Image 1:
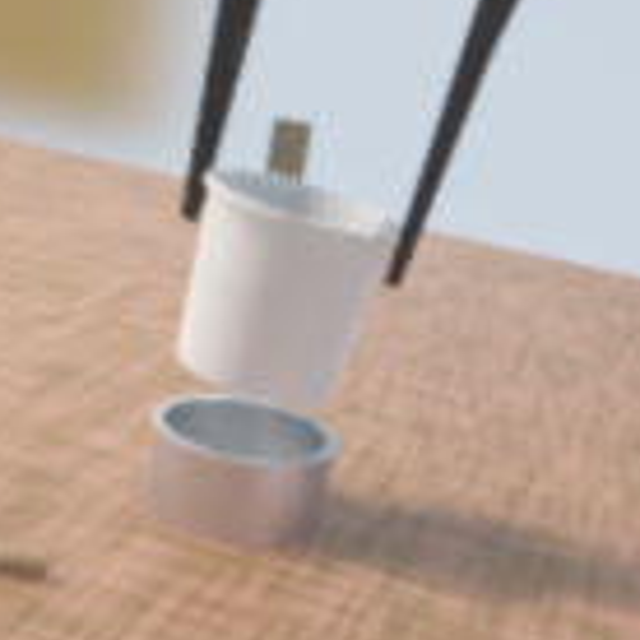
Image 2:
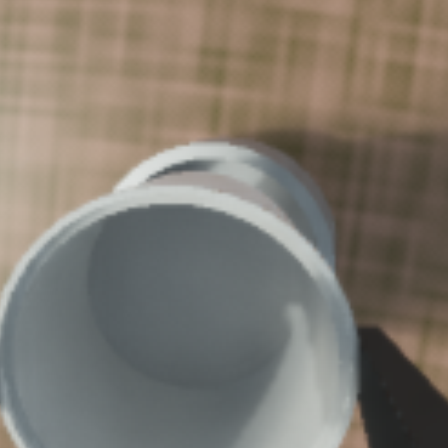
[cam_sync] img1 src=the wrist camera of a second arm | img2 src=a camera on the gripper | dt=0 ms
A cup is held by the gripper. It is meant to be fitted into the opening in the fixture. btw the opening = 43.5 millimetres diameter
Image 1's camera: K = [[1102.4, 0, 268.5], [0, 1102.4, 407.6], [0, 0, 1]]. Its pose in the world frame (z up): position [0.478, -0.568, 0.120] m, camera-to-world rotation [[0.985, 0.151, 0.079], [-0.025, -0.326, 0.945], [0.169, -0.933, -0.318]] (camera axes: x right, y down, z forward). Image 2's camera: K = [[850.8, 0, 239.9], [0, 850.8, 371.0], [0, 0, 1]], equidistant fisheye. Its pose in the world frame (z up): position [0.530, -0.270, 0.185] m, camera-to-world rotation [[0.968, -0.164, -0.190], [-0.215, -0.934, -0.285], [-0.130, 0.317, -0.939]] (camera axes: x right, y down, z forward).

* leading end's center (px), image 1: (255, 370)
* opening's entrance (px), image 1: (245, 427)
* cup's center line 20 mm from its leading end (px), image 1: (276, 297)
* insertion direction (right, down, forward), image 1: [-0.17, 0.93, 0.32]
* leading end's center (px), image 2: (195, 285)
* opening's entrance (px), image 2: (210, 267)
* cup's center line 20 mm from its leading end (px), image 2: (186, 316)
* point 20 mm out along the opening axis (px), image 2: (191, 290)
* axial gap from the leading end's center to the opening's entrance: 15.9 mm
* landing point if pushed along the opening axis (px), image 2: (210, 267)
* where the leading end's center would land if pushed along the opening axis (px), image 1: (245, 427)
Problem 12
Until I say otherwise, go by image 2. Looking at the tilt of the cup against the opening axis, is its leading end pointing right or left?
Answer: left
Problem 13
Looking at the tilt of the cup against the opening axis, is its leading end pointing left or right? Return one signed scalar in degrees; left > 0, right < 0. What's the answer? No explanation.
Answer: 6.5
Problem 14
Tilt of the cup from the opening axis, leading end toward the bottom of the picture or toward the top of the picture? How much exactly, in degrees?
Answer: 1.7° up
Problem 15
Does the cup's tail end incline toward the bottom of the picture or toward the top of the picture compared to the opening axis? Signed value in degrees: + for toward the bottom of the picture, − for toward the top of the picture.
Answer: 1.7
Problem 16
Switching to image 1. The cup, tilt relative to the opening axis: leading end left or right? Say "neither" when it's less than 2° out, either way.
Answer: left
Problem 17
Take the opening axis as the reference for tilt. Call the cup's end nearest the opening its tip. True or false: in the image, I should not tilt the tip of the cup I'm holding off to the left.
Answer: True
